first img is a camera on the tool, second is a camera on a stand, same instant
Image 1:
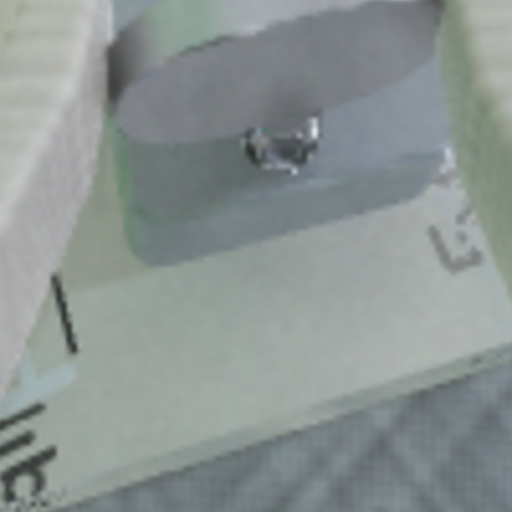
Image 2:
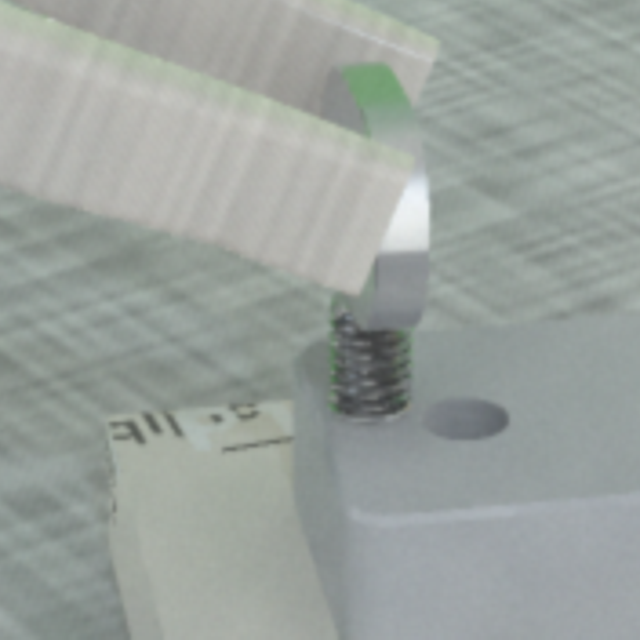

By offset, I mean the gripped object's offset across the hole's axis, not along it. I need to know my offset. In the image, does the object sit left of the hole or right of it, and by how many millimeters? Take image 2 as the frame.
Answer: Left of it, 11 mm
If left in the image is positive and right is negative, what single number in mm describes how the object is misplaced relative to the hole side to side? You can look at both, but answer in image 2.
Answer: +11 mm
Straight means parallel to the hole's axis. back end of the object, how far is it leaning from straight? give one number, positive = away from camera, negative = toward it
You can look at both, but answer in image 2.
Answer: +6°
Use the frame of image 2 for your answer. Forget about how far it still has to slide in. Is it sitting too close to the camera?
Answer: No
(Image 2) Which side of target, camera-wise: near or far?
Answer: Far.
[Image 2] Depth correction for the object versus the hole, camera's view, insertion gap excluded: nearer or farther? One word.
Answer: nearer
